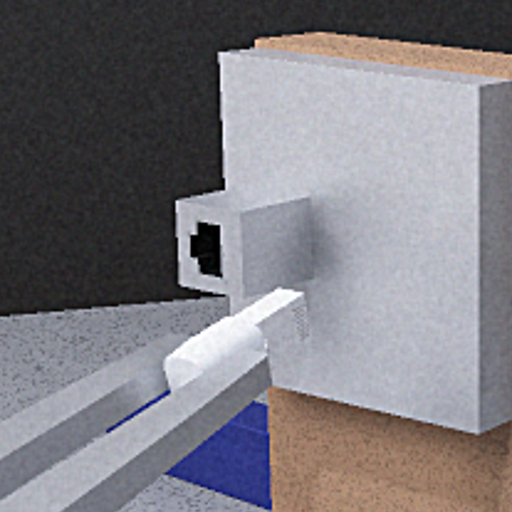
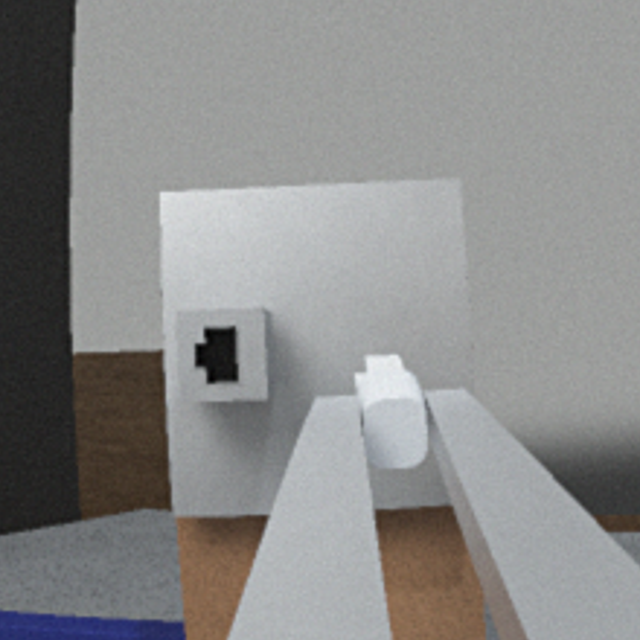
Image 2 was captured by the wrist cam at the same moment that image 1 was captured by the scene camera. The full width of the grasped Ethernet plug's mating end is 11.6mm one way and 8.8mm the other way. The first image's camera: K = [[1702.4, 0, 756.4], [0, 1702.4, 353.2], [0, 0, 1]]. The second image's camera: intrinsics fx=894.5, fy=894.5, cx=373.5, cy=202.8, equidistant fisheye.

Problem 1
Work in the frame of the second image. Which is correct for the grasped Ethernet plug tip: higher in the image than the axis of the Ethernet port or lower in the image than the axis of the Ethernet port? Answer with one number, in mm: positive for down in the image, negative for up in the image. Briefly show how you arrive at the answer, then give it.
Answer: Tip at (383, 383), Ethernet port at (221, 355)
Gap along the axis ≈ 9.4 mm
Pushed straight in, it lands at (380, 382)
Its miss has a component of 25.9 px down in the image
Scale that way ≈ 4.72 px/mm
Offset = 25.9 / 4.72 = 5.5 mm
Answer: +5.5

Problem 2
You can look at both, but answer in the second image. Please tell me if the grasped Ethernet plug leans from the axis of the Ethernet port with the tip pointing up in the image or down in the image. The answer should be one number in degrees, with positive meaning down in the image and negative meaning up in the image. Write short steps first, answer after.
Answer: Tip at (383, 383)
30 mm back along its center line: (394, 429)
If it were straight, that would be at (392, 388)
The difference has a component of 41.0 px down in the image
At about 5.91 px/mm, that's 41.0 / 5.91 = 6.9 mm
Its back end leans asin(6.9 / 30) = 13° that way, so its tip points up in the image
Answer: -13

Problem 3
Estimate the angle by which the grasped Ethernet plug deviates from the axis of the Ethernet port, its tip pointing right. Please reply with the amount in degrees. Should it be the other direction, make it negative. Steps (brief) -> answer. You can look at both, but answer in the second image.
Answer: Tip at (383, 383)
30 mm back along its center line: (394, 429)
If it were straight, that would be at (392, 388)
The difference has a component of 2.4 px right
At about 5.96 px/mm, that's 2.4 / 5.96 = 0.4 mm
Its back end leans asin(0.4 / 30) = 1° that way, so its tip points left
Answer: -1
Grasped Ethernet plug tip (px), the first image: (297, 315)
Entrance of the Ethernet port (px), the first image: (209, 249)
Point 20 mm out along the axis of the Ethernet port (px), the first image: (140, 266)
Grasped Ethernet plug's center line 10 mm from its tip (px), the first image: (264, 336)
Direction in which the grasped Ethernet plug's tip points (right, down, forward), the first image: [0.46, -0.45, 0.77]
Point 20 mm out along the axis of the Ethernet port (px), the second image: (207, 354)
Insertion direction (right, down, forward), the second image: [-0.04, 0.17, 0.98]
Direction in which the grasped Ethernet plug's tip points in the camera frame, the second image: [-0.05, -0.06, 1.00]
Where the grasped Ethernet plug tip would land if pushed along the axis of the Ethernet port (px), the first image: (327, 305)

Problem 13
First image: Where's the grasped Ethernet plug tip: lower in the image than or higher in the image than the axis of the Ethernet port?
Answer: Lower
